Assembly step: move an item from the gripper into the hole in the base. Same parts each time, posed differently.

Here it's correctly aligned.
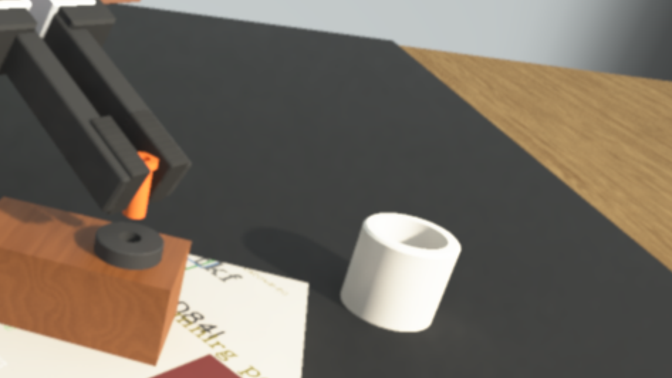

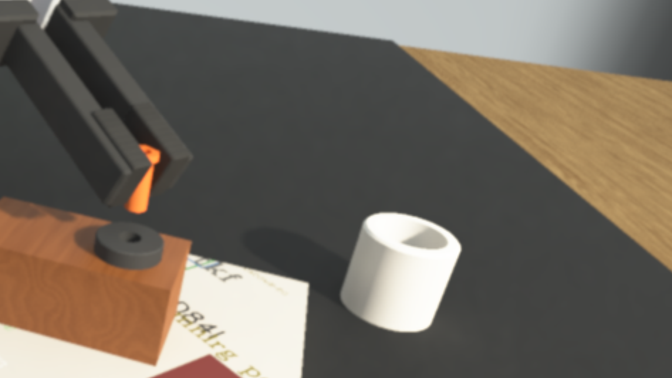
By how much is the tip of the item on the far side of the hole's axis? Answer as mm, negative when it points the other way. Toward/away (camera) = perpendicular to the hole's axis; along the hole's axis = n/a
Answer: 0.0
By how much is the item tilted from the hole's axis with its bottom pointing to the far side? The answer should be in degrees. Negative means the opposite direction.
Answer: 0.1
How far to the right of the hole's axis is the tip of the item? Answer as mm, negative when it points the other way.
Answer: 0.0
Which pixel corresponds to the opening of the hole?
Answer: (130, 237)

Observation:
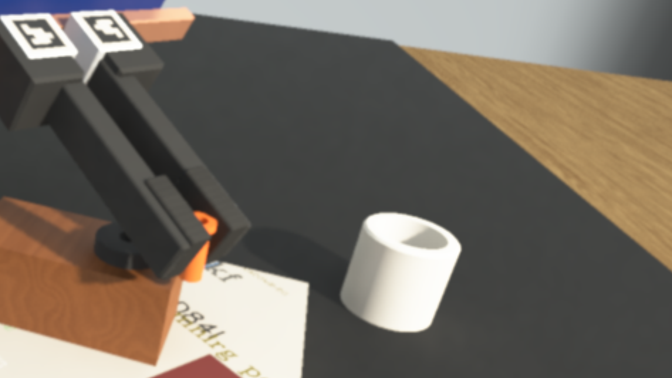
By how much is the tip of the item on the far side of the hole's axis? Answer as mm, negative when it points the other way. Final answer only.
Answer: -17.5
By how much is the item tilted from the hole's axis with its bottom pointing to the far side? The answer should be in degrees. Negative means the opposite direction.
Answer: 2.0
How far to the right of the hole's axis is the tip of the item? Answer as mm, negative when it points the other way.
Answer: 18.7
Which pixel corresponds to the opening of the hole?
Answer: (130, 237)

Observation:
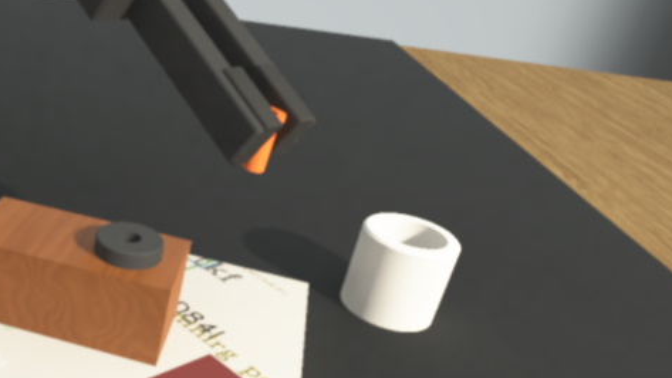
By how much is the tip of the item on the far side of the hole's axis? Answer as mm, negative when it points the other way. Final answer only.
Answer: 13.6
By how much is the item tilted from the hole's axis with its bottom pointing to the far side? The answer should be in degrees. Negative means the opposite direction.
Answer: 1.6
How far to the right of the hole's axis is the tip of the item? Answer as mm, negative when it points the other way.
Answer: 31.1
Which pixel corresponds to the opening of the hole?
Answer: (130, 237)

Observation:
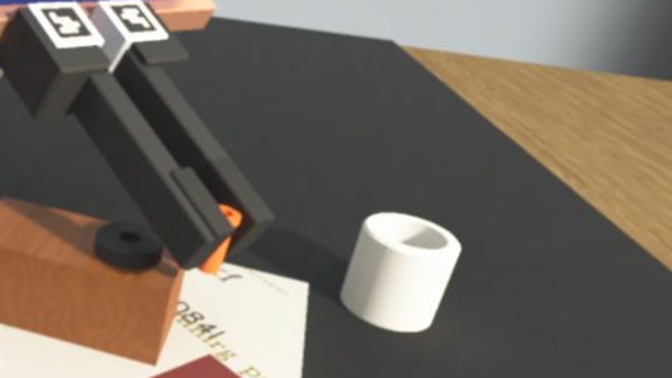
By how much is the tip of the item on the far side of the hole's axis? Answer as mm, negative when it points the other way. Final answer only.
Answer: -13.9
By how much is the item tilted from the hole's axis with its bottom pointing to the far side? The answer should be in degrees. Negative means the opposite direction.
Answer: -1.2
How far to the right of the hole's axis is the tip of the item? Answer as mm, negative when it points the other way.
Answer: 23.2
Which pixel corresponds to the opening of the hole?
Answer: (130, 237)

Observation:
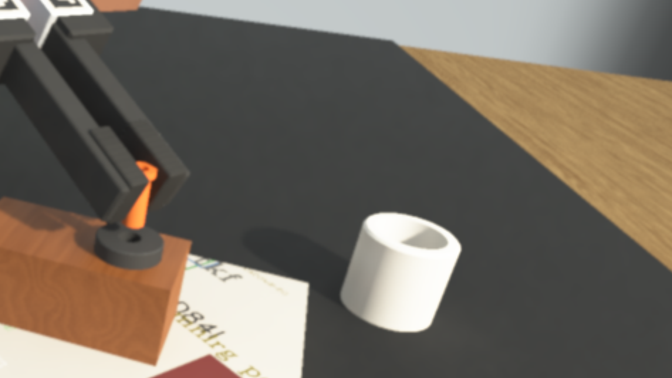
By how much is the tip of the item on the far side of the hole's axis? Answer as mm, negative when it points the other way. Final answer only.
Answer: -0.1
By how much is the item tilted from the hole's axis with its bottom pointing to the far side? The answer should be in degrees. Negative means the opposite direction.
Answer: 0.0
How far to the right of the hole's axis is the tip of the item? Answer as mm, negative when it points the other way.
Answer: 0.1
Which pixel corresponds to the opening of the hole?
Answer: (130, 237)

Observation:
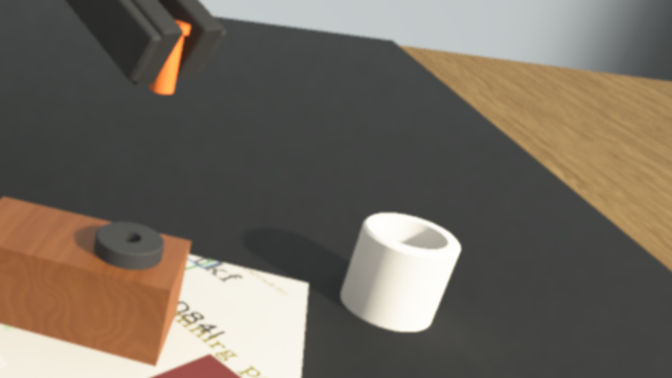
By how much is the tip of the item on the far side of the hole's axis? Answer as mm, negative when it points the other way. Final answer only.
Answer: -2.1
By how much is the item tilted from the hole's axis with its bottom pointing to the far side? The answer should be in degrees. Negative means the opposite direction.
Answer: -1.5
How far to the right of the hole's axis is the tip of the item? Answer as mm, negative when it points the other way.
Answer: 2.0
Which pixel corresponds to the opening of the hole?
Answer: (130, 237)

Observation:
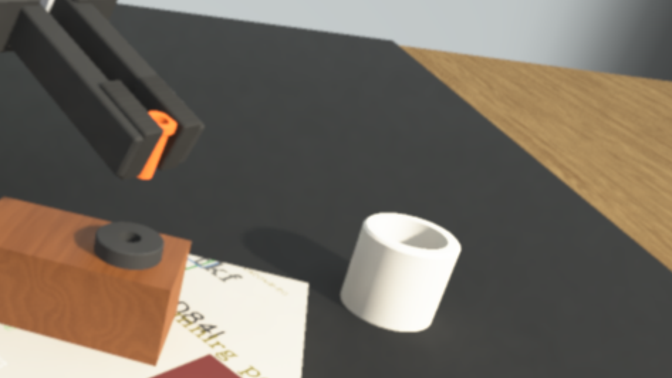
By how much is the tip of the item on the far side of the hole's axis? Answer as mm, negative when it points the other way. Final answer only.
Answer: 2.1
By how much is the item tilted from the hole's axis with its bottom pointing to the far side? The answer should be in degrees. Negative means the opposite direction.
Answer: 8.3
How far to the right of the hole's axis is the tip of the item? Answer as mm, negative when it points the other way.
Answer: 0.2
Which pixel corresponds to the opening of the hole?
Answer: (130, 237)
